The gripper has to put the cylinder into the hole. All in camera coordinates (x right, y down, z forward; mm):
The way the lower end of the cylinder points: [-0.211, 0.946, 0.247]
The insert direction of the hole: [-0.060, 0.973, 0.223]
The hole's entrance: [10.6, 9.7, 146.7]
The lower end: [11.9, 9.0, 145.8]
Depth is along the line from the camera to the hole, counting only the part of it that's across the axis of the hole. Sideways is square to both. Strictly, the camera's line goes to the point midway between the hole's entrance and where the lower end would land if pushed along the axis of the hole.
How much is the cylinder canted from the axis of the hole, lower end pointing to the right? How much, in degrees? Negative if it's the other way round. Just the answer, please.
-9
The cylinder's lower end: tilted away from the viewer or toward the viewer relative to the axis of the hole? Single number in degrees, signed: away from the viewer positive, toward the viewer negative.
1
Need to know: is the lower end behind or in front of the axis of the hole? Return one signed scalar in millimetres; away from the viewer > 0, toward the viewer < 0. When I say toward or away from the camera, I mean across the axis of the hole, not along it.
-0.6
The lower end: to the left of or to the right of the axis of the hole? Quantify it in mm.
1.4 mm right
